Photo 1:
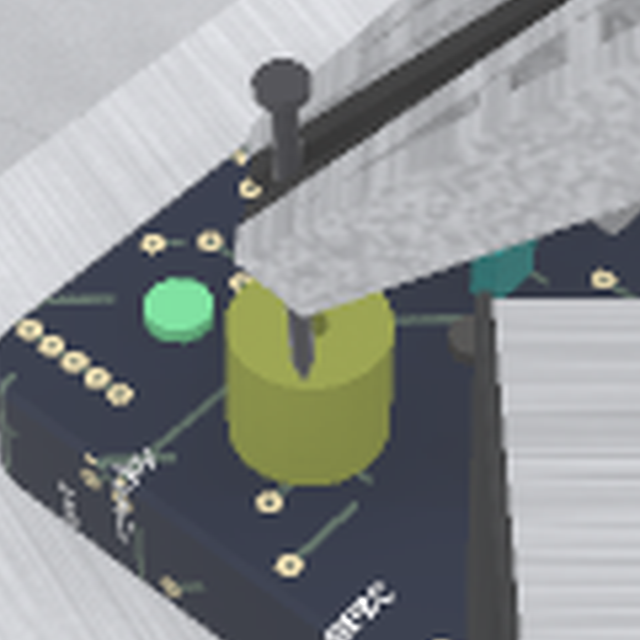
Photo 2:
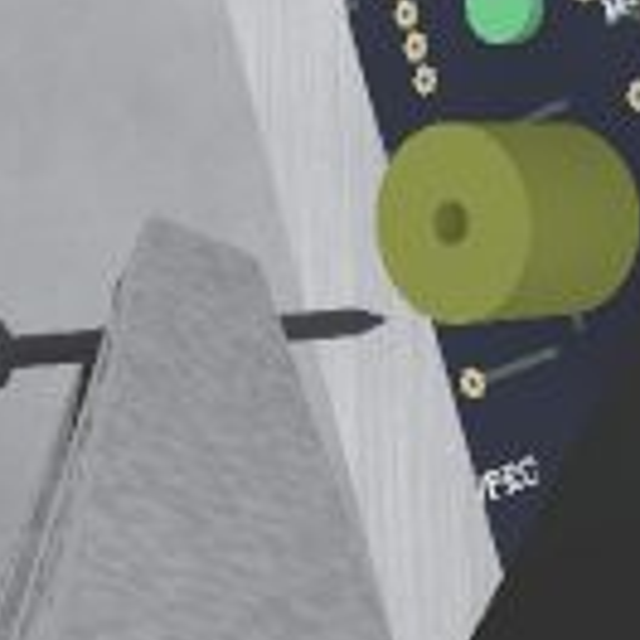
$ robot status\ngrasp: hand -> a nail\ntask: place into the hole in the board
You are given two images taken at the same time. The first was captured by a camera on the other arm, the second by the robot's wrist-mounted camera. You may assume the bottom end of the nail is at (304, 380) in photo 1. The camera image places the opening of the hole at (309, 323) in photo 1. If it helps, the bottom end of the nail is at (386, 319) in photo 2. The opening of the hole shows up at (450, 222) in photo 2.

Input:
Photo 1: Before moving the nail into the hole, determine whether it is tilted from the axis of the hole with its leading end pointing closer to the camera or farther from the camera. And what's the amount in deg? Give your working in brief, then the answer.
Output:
If it were straight, the nail would be seen about 40° from end-on
It's seen about 38° from end-on
Its back end leans 40 - 38 = 2° closer to the camera, so its leading end points farther from the camera
=> 2° farther
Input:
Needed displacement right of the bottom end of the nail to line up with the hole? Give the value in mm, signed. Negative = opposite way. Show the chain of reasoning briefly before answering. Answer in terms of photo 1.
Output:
Leading end at (304, 380), hole at (309, 323)
Gap along the axis ≈ 2.0 mm
Pushed straight in, it lands at (304, 397)
Its miss has a component of 5.0 px left
Scale that way ≈ 13.16 px/mm
Offset = 5.0 / 13.16 = 0.4 mm
=> 0.4
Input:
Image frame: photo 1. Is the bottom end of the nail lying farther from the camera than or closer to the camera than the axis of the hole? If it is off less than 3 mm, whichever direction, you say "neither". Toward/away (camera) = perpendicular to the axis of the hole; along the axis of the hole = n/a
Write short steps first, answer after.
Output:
Photo 1: leading end at (304, 380), hole at (309, 323)
Photo 2: leading end at (386, 319), hole at (450, 222)
Let g be the gap along the axis, d the offset away from photo 1's camera, and s the offset to the right in photo 1
s ≈ -0.4 mm
In photo 1 it looks -4.2 mm out along the axis: 0.66 g + 0.76 d = -4.2
In photo 2 it looks 4.5 mm out along the axis: 0.64 g - 0.41 d - 0.66 s = 4.5
Solving: g = 2.0 mm, d = -7.2 mm
=> Closer
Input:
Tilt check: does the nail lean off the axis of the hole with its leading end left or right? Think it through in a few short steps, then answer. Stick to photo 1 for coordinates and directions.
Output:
Leading end at (304, 380)
30 mm back along its center line: (283, 104)
If it were straight, that would be at (307, 91)
The difference has a component of 23.3 px left
At about 15.06 px/mm, that's 23.3 / 15.06 = 1.5 mm
Its back end leans asin(1.5 / 30) = 3° that way, so its leading end points right
=> Right
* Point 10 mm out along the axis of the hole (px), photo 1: (311, 235)
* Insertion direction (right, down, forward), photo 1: [-0.02, 0.69, 0.73]
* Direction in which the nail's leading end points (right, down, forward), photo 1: [0.04, 0.66, 0.75]
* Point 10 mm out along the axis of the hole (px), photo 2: (347, 227)
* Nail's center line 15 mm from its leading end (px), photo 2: (212, 334)
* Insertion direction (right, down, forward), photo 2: [0.69, 0.08, 0.72]
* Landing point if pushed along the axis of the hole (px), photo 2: (406, 317)
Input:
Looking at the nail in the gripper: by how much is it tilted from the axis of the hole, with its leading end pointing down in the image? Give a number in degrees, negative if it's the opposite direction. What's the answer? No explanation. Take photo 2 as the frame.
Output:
0
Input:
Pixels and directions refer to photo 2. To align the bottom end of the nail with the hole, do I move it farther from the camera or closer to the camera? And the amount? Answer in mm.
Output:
4.4 mm closer
